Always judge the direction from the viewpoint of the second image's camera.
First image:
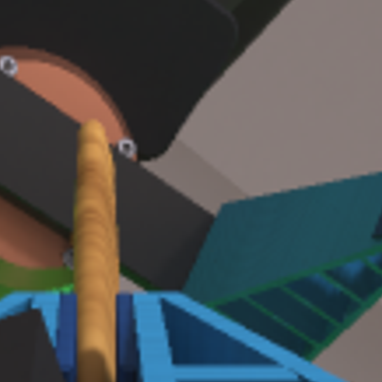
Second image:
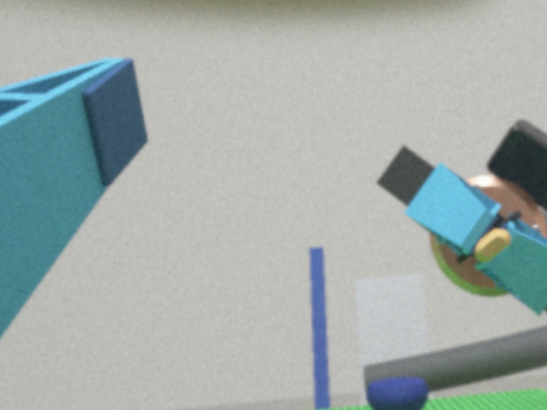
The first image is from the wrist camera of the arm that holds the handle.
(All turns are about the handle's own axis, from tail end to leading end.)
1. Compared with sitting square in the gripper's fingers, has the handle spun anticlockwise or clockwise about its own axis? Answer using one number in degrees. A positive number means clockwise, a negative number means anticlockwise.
17

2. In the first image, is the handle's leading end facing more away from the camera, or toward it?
Away
